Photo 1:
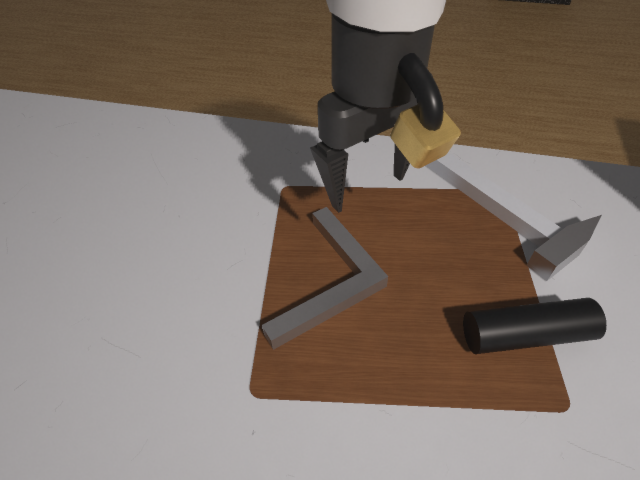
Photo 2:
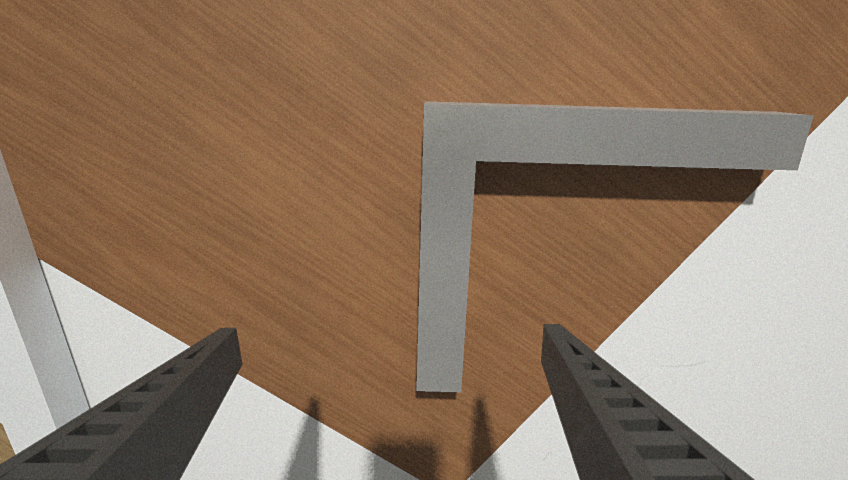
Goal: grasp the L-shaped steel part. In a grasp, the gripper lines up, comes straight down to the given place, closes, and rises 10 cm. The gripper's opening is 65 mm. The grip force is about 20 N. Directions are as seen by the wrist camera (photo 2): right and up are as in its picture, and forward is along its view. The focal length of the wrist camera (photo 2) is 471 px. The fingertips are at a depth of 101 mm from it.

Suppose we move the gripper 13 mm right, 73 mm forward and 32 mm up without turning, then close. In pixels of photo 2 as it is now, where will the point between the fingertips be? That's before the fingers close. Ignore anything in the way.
(438, 214)

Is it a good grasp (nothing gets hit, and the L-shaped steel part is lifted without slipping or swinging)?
Yes
